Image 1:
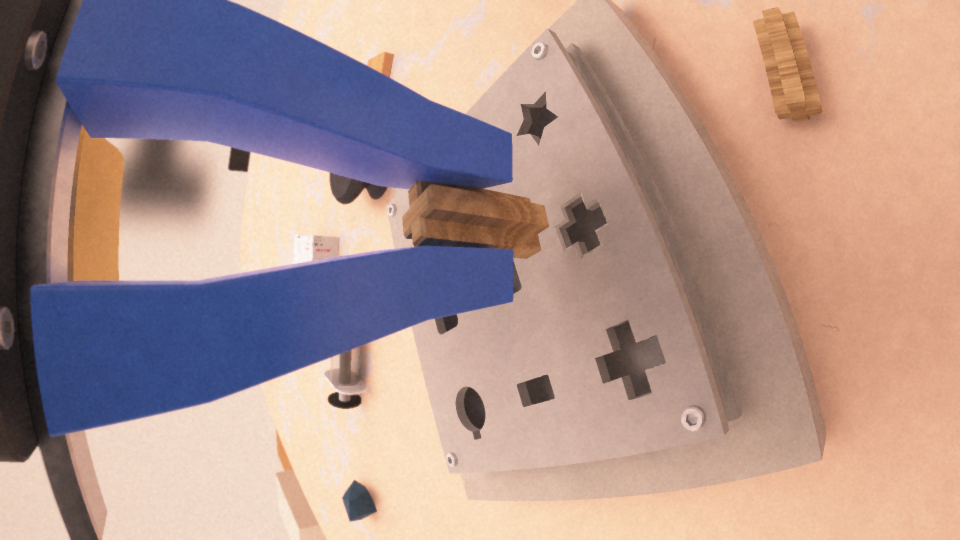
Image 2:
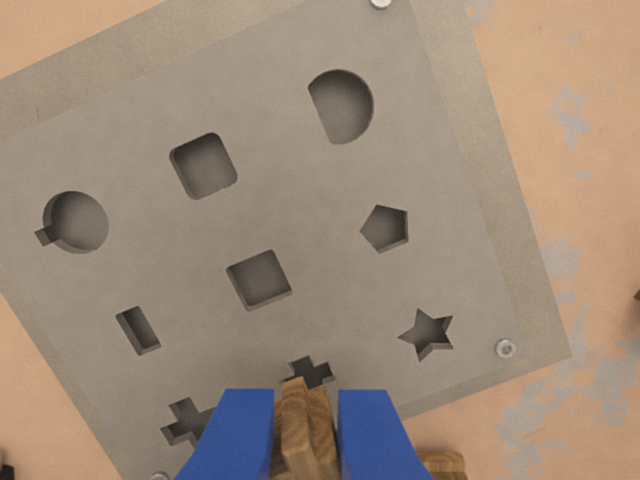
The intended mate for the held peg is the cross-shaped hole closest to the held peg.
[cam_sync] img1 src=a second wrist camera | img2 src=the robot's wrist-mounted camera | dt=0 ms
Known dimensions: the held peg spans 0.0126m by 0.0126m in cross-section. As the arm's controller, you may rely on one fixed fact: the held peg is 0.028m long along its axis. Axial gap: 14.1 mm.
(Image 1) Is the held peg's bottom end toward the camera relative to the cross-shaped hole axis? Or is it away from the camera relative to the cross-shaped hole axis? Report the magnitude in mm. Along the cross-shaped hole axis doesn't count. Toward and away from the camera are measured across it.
away, 3.1 mm

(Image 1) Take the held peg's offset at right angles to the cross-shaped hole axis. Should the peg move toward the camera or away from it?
toward

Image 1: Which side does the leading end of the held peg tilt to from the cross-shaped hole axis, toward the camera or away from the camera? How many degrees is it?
toward, 7°

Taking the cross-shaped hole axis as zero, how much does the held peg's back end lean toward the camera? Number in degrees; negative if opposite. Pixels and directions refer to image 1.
-7

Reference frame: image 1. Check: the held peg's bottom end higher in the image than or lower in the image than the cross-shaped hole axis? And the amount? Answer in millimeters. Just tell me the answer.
lower, 2.3 mm

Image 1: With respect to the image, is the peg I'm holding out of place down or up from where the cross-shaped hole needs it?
down

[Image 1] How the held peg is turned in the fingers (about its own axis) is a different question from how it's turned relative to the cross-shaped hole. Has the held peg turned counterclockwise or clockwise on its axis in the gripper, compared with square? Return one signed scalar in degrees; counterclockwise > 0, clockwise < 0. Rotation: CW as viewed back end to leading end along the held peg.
20

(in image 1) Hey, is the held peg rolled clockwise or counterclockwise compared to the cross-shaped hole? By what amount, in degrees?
clockwise, 4°

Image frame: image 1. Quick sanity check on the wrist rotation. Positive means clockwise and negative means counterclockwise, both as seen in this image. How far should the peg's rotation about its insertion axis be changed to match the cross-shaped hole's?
-4°

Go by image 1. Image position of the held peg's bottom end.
(530, 228)

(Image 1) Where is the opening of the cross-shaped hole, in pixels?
(580, 225)

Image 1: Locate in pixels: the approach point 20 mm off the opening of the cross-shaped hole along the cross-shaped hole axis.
(523, 217)

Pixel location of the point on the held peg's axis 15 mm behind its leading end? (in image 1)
(473, 220)

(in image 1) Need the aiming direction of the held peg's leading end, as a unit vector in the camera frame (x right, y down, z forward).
[0.83, 0.06, 0.55]

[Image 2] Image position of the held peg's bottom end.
(301, 401)

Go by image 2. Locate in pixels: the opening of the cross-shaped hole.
(308, 381)

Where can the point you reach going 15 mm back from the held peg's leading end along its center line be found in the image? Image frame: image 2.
(304, 438)

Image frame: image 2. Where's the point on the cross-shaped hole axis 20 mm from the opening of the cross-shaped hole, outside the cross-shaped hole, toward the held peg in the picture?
(308, 431)

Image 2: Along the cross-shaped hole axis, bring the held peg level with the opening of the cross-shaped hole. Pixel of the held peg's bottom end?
(302, 370)

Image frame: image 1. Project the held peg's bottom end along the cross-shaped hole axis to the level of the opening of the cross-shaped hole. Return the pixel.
(569, 233)

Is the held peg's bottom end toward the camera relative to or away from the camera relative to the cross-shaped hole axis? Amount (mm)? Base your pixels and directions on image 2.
toward, 3.4 mm

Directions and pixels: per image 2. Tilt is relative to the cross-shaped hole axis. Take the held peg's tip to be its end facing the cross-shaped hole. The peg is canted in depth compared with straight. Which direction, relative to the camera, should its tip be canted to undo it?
Toward the camera
